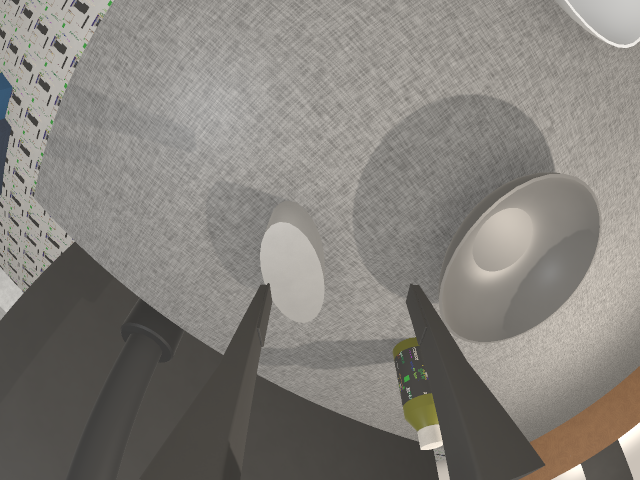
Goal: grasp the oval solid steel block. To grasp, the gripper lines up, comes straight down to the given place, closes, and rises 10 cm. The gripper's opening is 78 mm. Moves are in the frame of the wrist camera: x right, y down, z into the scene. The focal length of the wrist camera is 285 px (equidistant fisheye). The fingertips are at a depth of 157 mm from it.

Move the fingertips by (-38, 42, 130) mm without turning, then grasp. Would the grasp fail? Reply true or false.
true
